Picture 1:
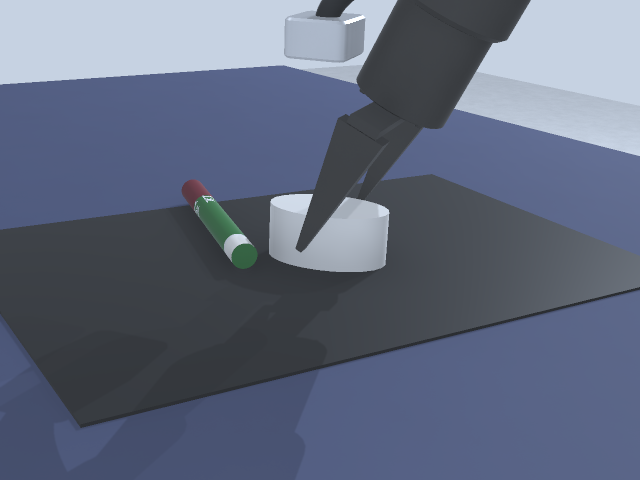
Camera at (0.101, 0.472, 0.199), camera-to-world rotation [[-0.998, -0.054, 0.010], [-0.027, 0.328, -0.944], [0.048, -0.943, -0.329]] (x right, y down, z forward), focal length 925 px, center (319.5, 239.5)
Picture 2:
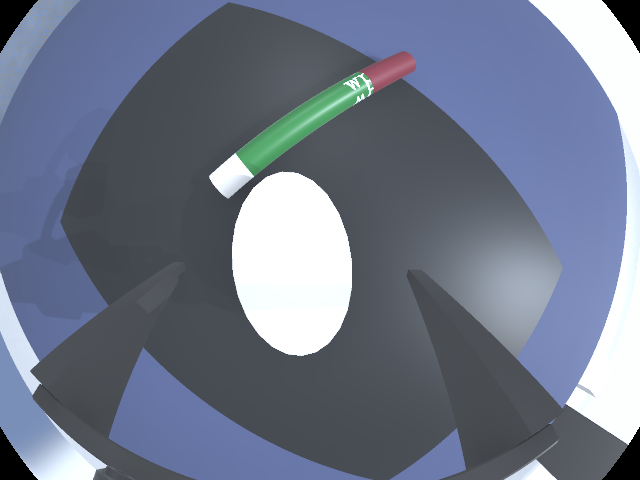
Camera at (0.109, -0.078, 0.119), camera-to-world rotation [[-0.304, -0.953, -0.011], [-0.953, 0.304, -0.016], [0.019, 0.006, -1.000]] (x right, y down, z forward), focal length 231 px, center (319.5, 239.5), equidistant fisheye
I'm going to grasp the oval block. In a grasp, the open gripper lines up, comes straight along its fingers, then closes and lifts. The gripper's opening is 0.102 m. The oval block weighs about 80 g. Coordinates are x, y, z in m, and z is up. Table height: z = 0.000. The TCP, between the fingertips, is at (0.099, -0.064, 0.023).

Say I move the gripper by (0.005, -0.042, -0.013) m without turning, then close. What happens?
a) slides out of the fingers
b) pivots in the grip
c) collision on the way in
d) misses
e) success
c

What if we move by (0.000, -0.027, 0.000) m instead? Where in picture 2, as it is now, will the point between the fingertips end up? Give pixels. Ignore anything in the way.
(351, 252)

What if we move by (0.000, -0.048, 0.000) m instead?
(397, 236)

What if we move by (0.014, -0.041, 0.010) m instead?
(380, 208)

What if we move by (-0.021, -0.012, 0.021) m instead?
(338, 327)

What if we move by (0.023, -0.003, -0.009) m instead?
(283, 218)

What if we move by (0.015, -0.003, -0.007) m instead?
(287, 234)
